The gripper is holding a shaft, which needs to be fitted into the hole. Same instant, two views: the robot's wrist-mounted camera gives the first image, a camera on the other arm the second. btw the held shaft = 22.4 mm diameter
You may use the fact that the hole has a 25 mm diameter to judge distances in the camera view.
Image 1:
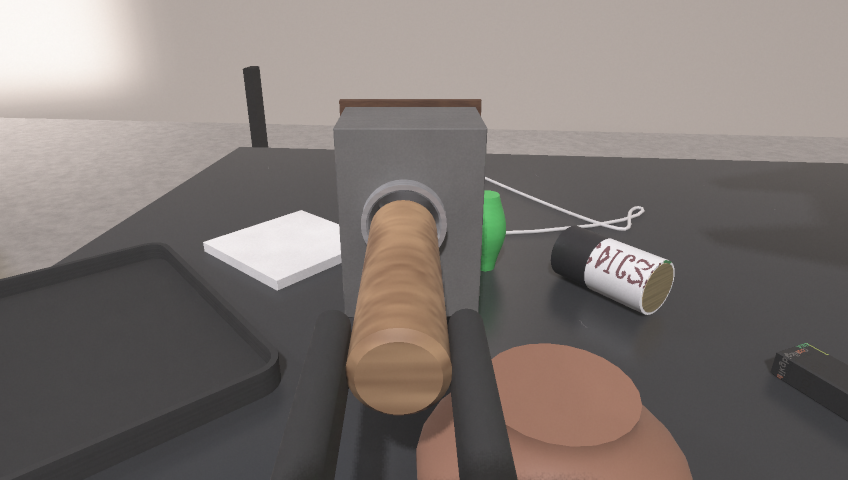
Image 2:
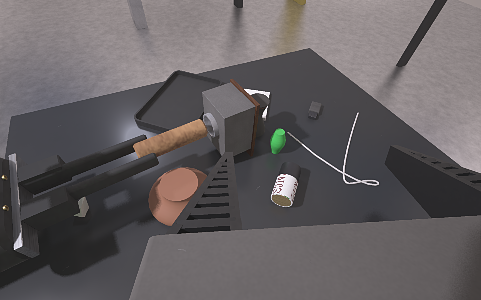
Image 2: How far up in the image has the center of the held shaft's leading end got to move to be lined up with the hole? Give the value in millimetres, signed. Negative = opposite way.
-0.9
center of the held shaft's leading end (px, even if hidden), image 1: [403, 229]
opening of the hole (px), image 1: [403, 225]
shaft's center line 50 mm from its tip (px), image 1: [401, 304]
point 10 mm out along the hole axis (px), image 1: [403, 237]
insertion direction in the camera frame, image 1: [-0.02, -0.40, 0.92]
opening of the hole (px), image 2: [208, 126]
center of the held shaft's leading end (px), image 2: [204, 127]
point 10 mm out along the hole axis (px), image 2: [201, 129]
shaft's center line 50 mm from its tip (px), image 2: [164, 143]
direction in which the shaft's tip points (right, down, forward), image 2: [0.84, -0.40, 0.37]
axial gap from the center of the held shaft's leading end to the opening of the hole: 6.1 mm
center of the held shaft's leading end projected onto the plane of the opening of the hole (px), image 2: [208, 125]
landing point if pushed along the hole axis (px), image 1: [403, 222]
